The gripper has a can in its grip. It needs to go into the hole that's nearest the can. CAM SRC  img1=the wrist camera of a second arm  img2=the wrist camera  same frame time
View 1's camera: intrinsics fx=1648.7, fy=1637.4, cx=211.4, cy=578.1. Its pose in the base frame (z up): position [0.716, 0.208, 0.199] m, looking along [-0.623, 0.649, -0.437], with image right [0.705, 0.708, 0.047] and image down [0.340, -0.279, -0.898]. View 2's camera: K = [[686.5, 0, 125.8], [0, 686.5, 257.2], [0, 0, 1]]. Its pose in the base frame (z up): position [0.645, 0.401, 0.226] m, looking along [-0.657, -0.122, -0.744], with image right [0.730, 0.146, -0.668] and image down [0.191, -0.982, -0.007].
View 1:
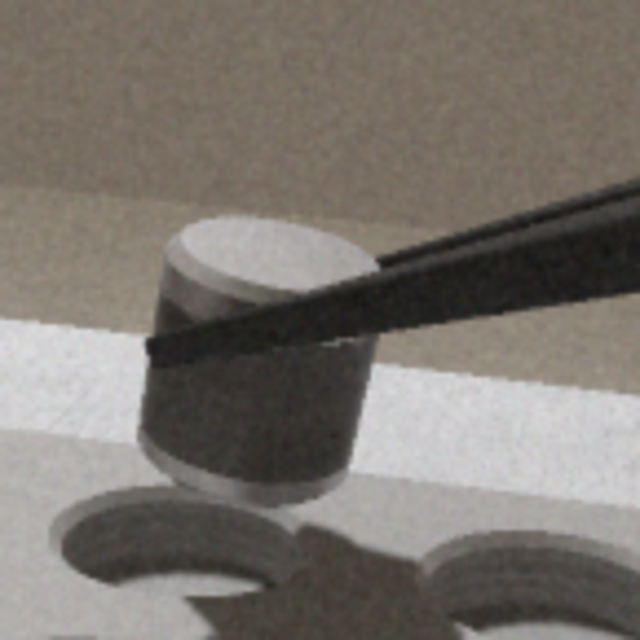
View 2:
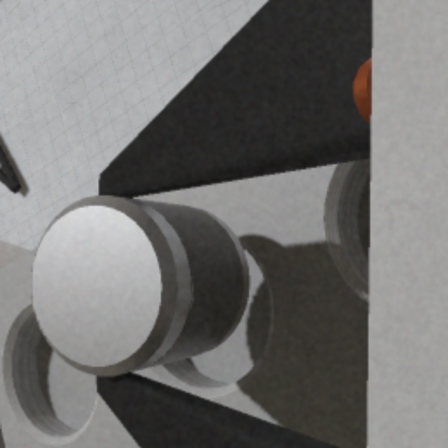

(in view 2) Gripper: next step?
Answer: Swing the can's back end 8 degrees to the far side, pivoting on its leading end. Move the can 6.8 mm toward the bottom of the picture and 5.7 mm to the far side. Then slide it straight in.
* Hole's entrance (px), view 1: (182, 536)
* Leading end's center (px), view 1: (240, 461)
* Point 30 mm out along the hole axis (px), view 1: (190, 351)
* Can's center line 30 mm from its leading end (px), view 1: (276, 277)
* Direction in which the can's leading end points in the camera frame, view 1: [-0.16, 0.85, 0.51]
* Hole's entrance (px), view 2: (196, 310)
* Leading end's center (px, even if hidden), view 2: (184, 280)
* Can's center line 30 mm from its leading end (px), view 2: (104, 285)
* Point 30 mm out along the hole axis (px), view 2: (109, 317)
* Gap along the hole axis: 11.7 mm
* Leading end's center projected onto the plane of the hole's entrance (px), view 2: (214, 279)
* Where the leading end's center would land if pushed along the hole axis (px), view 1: (236, 530)

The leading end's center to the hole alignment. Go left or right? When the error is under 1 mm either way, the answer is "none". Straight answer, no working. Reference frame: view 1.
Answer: Left

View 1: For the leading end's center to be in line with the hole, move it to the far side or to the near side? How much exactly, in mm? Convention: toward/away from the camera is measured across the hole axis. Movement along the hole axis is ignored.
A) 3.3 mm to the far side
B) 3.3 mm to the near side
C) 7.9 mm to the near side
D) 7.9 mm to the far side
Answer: B
